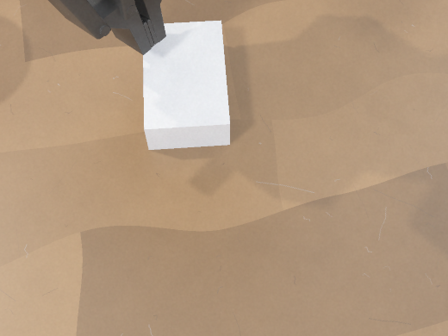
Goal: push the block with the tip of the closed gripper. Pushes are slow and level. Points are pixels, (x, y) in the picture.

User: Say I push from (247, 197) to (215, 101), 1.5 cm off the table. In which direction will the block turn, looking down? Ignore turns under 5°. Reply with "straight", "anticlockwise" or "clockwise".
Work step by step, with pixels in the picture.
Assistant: In the picture, it goes mostly up.
The center of mass is at (185, 84). Projected to the push's height, it's at (185, 78).
The push's line passes right of the center of mass.
Pushing up, right of the center of mass, turns it counterclockwise.
Answer: anticlockwise
